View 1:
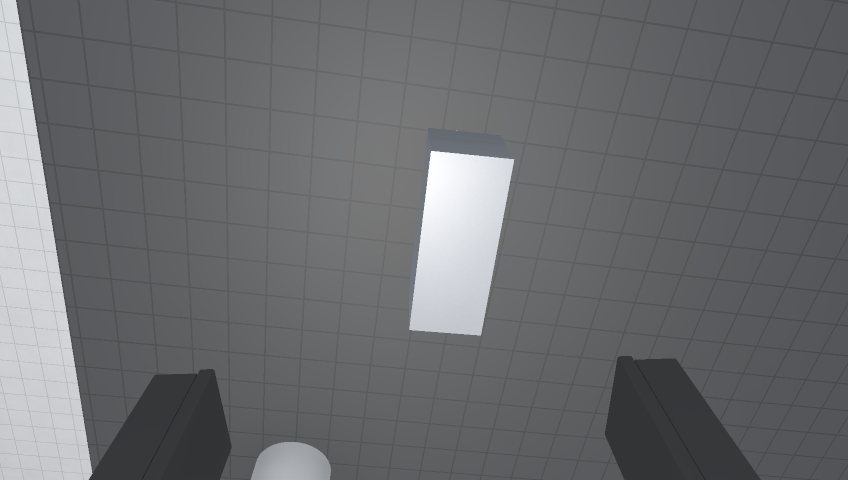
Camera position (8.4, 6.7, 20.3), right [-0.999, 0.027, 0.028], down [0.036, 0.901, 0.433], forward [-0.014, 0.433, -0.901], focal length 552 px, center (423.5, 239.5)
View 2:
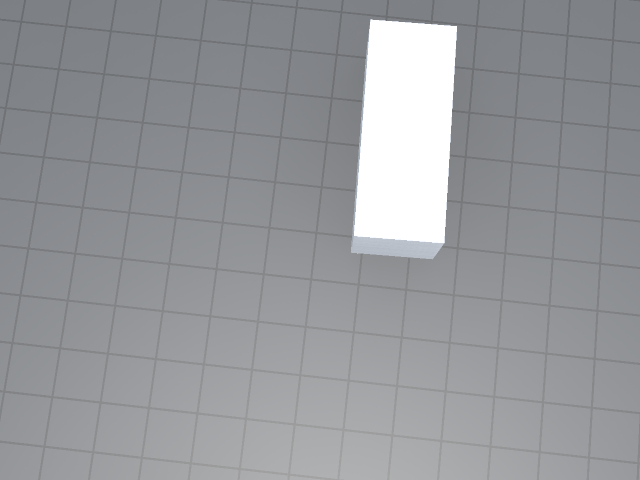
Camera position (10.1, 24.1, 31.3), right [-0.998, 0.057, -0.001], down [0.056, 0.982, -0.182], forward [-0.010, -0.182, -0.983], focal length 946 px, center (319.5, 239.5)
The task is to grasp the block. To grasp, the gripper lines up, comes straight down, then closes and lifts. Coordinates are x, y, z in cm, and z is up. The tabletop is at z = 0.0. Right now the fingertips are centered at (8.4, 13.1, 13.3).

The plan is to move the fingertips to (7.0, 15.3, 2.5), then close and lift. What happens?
It's held firmly, and lifts cleanly.

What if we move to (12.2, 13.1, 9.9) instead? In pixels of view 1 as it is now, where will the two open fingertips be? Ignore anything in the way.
(97, 306) and (389, 297)

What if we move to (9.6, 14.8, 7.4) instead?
(255, 305) and (489, 298)

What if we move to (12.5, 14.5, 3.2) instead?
(199, 233) and (388, 228)

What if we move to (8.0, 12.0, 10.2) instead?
(279, 259) and (587, 251)
